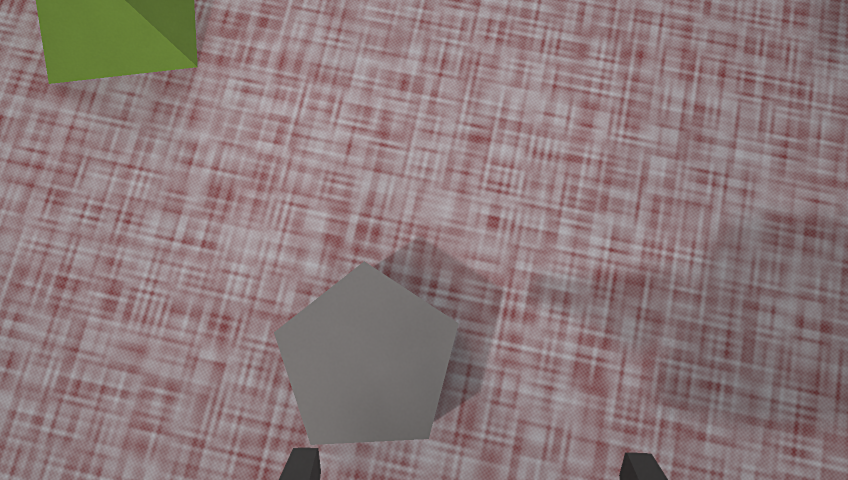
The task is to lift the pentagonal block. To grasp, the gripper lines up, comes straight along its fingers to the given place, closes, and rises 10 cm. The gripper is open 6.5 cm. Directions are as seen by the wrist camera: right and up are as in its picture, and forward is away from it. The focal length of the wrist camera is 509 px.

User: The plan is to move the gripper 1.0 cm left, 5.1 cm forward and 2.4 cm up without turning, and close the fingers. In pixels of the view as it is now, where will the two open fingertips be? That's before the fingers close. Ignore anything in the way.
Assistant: (320, 315) and (526, 317)

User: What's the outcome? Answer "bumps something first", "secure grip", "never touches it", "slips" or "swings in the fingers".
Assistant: never touches it

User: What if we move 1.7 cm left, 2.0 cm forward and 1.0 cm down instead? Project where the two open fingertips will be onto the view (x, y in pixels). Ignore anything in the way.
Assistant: (268, 463) and (523, 466)
